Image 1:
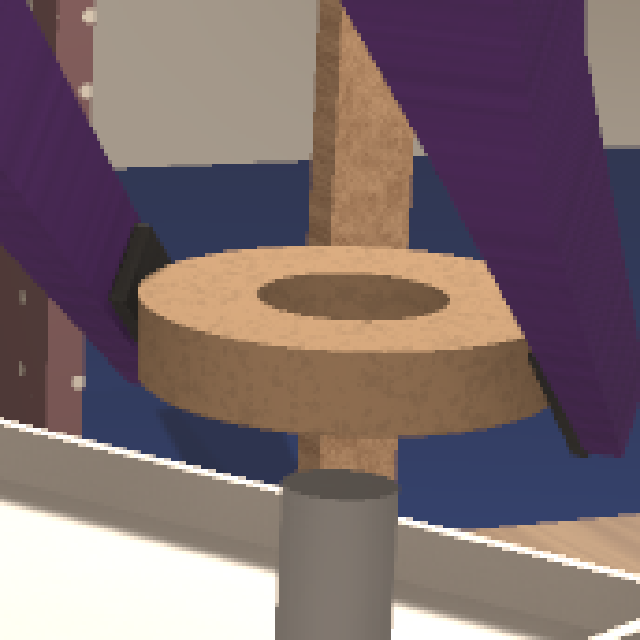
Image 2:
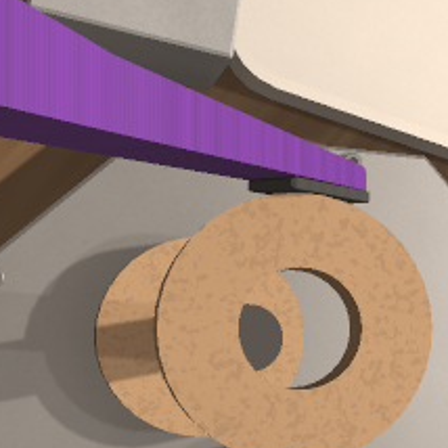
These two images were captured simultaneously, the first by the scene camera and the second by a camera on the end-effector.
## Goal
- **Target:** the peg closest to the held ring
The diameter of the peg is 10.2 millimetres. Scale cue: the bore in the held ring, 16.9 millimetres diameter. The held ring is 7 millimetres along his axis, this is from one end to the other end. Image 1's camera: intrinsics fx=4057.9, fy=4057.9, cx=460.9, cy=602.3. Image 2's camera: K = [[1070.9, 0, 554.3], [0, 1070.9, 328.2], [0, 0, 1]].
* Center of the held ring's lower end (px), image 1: (350,378)
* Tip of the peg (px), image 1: (340,484)
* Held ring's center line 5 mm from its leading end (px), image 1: (352,323)
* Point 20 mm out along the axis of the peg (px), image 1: (351,258)
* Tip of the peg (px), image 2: (248,338)
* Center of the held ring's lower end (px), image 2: (291,328)
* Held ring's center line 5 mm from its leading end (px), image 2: (298,328)
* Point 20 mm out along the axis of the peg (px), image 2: (275,339)
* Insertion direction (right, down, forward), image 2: [-0.44, 0.00, 0.90]
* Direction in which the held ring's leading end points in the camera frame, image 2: [-0.41, 0.00, 0.91]
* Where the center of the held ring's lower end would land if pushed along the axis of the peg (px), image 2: (279,328)
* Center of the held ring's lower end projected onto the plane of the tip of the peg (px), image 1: (345,470)
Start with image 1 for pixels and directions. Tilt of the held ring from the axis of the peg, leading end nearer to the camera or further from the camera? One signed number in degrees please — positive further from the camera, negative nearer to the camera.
+2
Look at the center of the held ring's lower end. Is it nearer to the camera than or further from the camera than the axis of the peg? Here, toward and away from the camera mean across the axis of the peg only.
Further
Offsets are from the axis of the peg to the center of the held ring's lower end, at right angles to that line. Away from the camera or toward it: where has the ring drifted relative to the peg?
Away from it
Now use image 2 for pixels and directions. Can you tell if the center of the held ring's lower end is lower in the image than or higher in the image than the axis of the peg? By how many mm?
Higher, 1.4 mm
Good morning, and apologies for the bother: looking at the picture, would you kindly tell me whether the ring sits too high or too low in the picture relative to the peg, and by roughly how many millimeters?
Too high, by 1.4 mm
